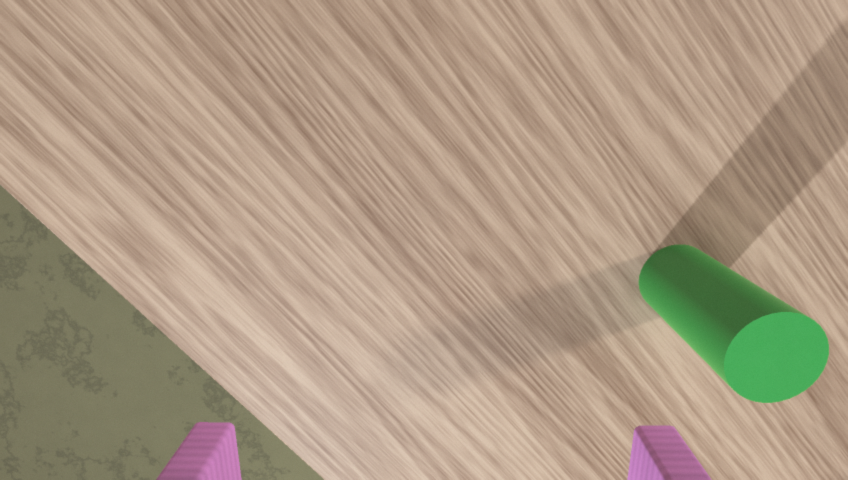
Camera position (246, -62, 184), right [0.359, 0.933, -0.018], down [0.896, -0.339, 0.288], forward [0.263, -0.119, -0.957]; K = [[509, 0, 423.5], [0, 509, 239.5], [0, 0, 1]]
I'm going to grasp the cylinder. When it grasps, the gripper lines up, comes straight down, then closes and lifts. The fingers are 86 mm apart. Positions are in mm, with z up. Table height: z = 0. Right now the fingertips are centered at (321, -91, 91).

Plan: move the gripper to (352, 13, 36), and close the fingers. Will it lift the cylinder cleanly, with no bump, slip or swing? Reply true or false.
true

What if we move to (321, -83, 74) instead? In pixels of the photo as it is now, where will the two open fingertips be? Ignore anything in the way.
(289, 408) and (632, 410)

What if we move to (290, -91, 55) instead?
(236, 285) and (552, 285)

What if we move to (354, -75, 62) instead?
(377, 467) and (676, 469)

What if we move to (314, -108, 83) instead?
(175, 437) and (538, 440)

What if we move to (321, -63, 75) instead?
(361, 386) and (715, 388)

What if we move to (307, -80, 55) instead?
(296, 325) and (605, 326)
